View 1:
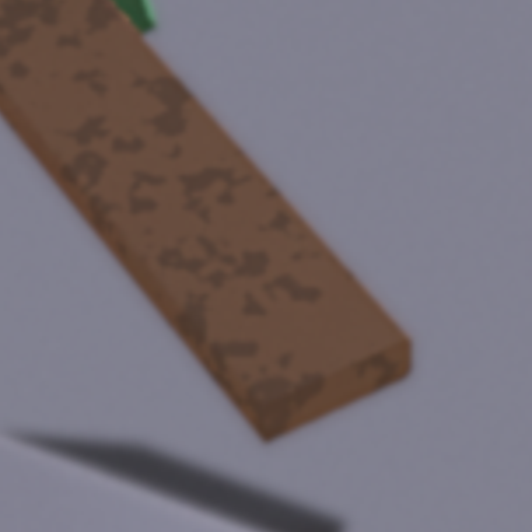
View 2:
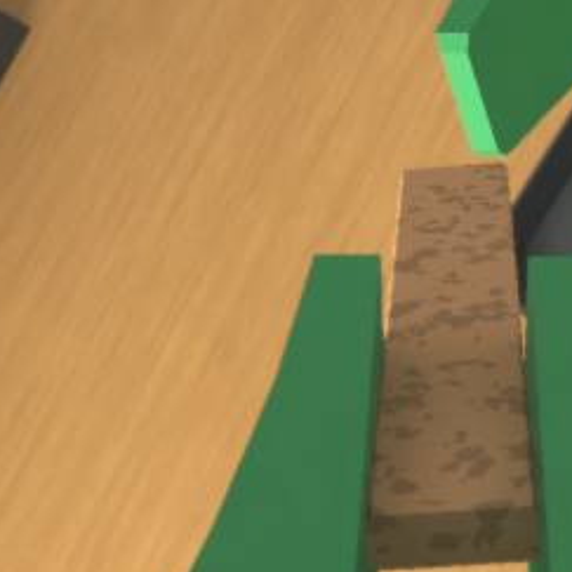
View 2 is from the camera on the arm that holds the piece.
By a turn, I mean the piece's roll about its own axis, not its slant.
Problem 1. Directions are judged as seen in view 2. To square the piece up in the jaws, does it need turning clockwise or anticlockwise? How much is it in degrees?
clockwise, 5°
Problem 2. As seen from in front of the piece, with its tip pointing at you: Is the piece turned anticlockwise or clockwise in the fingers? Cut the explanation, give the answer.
clockwise
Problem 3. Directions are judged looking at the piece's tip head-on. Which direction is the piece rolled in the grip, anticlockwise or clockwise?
clockwise
